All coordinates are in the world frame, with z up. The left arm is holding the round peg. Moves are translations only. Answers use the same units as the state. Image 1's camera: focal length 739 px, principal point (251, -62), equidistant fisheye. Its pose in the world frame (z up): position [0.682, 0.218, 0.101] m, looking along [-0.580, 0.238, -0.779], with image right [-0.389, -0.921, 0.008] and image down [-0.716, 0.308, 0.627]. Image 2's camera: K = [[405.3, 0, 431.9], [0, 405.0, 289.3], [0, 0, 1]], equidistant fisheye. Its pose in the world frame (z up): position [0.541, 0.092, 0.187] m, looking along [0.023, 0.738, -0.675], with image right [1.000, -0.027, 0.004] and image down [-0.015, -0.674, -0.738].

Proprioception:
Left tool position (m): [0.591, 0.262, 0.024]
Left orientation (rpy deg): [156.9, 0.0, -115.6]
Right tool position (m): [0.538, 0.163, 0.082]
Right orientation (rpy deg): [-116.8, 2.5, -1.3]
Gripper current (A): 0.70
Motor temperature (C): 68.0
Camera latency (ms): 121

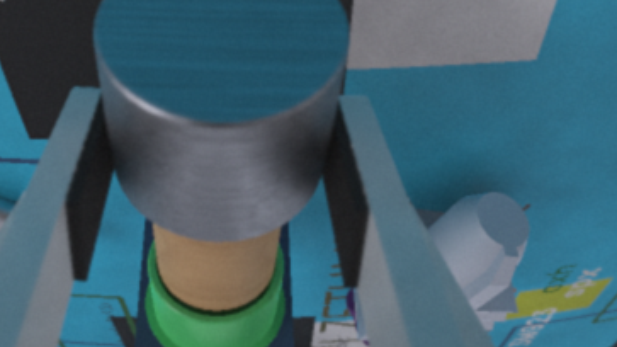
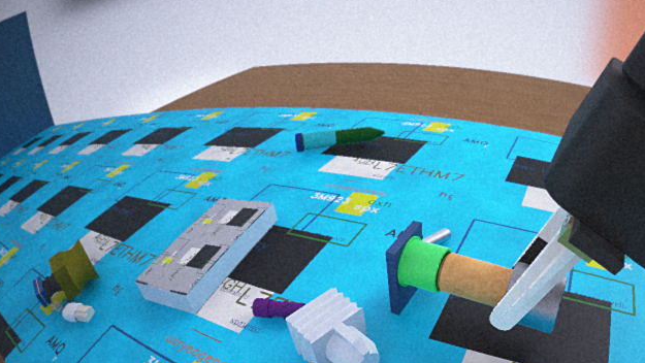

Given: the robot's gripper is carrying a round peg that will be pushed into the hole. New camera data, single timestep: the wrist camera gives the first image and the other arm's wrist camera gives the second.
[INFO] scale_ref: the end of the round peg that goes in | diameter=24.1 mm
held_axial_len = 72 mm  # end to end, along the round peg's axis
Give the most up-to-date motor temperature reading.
68.0 C
